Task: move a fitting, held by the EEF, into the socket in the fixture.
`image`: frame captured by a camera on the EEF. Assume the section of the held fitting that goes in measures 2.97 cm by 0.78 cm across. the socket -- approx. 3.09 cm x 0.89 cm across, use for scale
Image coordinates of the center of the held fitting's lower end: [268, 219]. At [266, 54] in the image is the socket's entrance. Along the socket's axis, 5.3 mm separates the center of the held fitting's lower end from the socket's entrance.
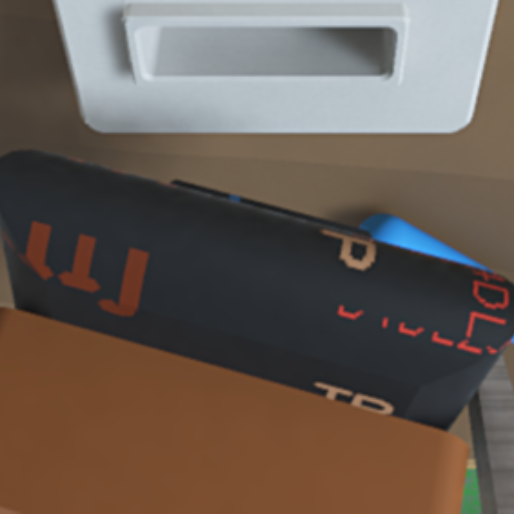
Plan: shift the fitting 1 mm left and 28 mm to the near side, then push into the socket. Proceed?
Not yet. Tilt the fitting's back end 13° right, pivoting on its tip. Roll it 7° counterclockwise, as seen from its back end. Then make that move, and guide it straight in.
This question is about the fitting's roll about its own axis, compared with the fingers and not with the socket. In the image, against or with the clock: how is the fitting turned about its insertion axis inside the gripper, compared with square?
with the clock
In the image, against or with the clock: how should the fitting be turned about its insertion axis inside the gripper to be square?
against the clock
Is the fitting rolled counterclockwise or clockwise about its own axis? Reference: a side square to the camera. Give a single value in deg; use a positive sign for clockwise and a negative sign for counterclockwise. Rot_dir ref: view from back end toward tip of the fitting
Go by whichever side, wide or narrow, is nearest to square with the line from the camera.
-2
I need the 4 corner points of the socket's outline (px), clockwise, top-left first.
[137, 29], [394, 29], [388, 79], [145, 79]
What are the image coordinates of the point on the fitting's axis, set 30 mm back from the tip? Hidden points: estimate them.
[207, 437]
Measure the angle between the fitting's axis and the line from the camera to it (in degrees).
58°
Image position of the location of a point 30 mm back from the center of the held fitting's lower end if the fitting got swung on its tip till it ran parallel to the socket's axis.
[264, 443]
